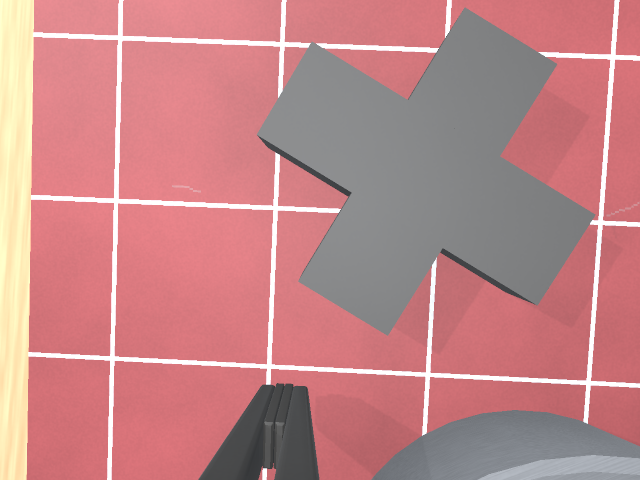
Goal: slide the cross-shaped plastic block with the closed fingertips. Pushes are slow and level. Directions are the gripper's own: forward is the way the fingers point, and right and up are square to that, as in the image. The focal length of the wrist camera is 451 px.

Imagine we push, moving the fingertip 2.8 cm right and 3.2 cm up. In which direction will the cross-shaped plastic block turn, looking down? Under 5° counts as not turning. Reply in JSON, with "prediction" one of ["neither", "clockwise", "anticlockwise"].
{"prediction": "anticlockwise"}
